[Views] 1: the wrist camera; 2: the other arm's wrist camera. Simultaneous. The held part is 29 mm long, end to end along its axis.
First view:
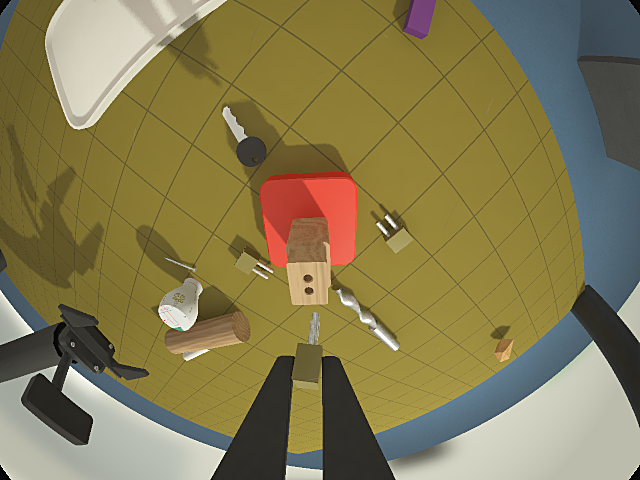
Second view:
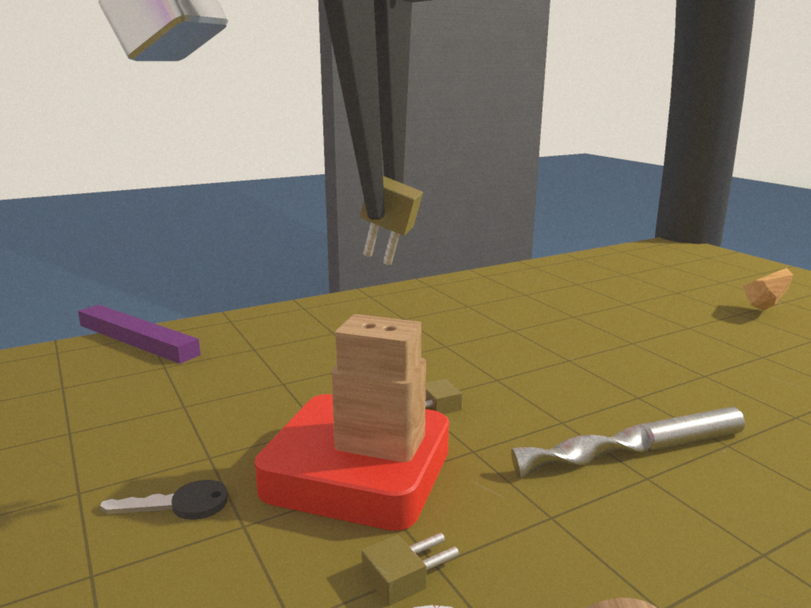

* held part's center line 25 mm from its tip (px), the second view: (393, 196)
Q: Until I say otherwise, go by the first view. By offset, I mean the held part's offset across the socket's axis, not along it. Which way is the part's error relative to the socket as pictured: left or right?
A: Right
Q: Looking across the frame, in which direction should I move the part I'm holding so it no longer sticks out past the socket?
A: To the left.
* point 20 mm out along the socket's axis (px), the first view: (306, 313)
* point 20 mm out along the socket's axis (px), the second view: (378, 274)
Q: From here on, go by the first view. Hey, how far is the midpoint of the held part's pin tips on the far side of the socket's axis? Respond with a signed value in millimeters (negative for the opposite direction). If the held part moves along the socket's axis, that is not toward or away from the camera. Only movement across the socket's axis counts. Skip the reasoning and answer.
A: -2.2
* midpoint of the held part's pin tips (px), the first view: (316, 318)
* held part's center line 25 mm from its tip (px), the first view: (307, 376)
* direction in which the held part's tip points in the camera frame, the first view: [0.12, -0.71, 0.69]
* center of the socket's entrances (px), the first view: (308, 285)
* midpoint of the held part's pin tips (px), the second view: (377, 258)
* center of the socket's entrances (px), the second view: (379, 326)
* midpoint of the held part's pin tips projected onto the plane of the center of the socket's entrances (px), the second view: (378, 322)
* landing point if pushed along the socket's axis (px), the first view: (316, 281)
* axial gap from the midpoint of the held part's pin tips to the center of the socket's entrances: 24.8 mm
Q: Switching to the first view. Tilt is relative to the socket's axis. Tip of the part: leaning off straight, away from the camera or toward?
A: Toward
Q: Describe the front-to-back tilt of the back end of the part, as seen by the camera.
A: Leaning away from the camera
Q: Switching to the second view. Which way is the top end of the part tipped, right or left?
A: It's tipped right.
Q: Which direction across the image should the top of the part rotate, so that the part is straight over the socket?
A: Left
